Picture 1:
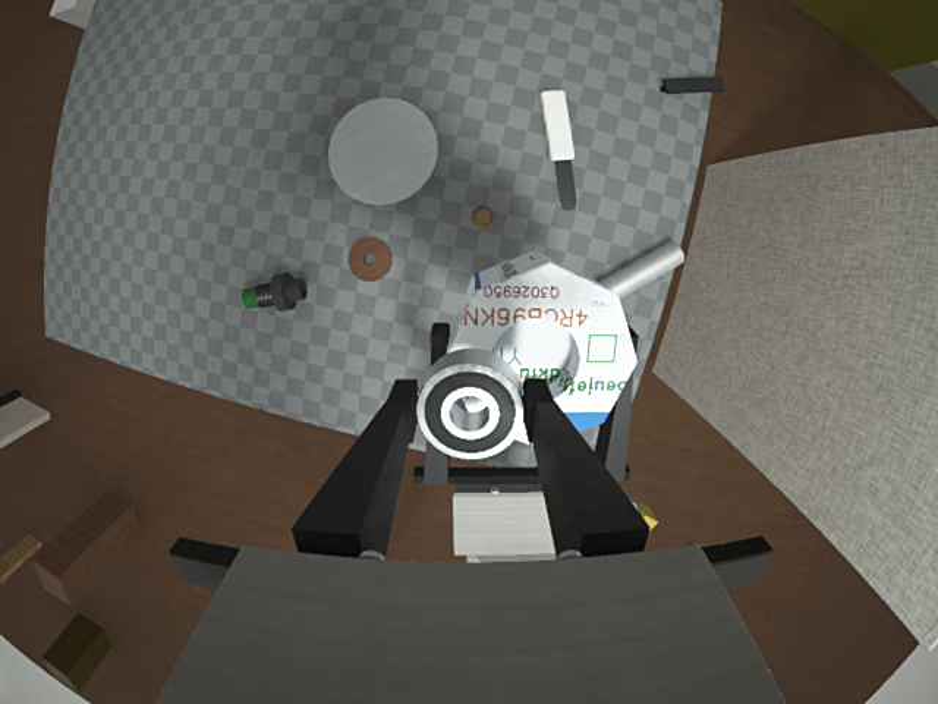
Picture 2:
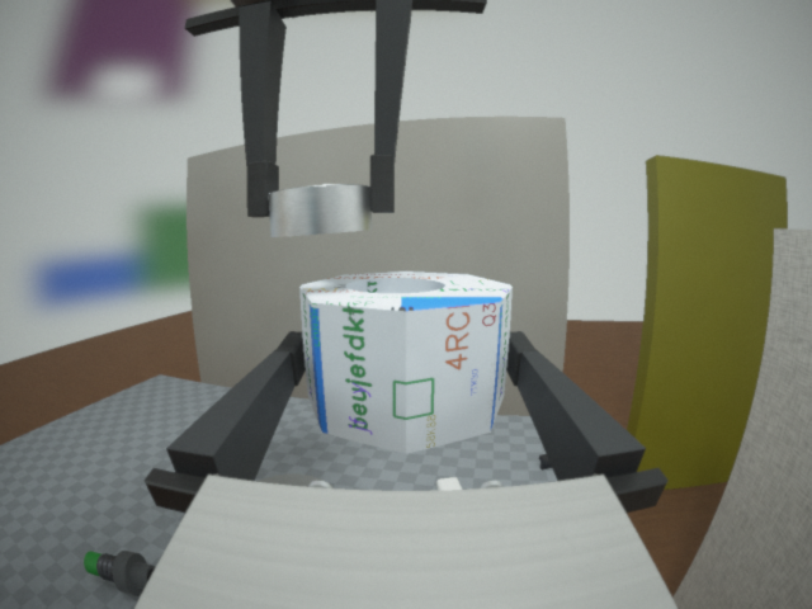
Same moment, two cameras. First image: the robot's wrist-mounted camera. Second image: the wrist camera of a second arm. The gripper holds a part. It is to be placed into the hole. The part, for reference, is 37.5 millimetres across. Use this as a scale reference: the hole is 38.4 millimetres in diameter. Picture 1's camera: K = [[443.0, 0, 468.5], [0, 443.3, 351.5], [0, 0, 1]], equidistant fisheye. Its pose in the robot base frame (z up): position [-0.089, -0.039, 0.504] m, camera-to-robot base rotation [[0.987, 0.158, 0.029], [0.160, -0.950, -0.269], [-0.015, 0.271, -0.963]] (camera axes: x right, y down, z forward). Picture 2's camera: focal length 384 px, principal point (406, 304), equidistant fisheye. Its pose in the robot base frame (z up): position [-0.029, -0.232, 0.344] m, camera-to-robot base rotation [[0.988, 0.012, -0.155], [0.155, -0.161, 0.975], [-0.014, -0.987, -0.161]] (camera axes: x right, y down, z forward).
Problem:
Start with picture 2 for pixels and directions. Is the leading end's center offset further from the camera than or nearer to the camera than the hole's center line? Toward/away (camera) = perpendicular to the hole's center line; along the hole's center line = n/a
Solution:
Nearer
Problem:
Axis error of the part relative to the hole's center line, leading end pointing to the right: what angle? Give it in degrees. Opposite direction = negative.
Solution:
3
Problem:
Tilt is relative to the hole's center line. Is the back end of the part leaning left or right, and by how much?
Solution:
Left, 3°
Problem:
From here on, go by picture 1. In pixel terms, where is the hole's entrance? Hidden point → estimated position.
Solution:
(535, 362)
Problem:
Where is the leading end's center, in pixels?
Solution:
(471, 395)
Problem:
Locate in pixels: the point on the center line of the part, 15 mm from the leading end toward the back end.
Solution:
(469, 413)
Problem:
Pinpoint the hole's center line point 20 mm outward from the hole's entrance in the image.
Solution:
(543, 380)
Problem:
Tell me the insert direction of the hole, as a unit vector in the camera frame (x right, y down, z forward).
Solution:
[0.00, -0.32, 0.95]
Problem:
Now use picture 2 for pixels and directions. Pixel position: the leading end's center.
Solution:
(321, 232)
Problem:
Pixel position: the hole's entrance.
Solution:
(395, 284)
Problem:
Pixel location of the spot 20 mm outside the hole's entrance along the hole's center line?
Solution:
(395, 232)
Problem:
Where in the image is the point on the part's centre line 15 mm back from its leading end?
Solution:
(319, 192)
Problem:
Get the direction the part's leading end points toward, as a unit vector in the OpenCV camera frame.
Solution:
[0.05, 0.97, 0.22]
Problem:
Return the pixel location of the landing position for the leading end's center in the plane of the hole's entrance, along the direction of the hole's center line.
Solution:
(323, 287)
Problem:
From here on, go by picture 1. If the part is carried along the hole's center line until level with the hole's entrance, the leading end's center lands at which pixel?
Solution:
(471, 375)
